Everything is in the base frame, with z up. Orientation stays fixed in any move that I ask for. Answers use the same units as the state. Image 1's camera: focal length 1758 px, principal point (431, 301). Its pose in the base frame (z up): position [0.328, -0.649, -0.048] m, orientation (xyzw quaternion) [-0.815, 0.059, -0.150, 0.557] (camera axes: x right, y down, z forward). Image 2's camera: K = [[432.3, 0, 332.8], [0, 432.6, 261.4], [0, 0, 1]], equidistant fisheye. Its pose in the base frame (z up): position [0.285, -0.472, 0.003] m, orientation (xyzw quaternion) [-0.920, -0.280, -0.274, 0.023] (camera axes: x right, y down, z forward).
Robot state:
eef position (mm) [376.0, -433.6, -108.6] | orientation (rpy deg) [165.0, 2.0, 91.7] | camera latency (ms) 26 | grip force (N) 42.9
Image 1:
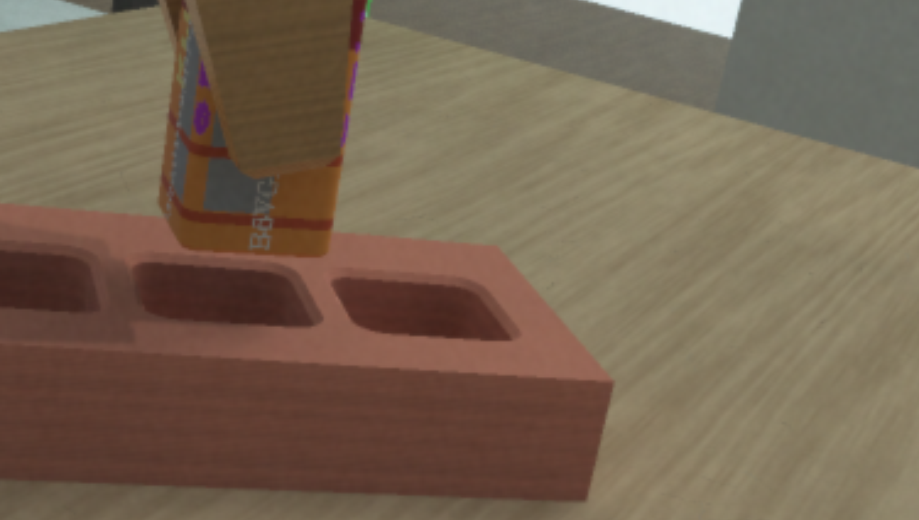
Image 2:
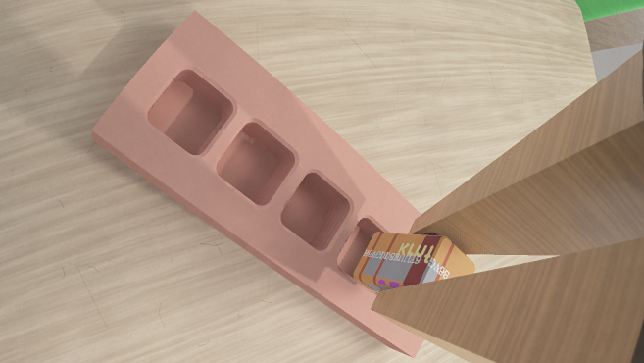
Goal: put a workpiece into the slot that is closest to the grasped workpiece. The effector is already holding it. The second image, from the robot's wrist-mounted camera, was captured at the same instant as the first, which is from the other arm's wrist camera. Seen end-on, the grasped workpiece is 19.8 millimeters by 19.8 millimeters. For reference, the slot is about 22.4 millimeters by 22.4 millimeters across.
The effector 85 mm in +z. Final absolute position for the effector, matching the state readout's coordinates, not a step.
[376.0, -433.6, -23.6]

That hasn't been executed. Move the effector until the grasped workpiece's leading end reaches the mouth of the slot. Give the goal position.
[375.5, -429.6, -118.3]
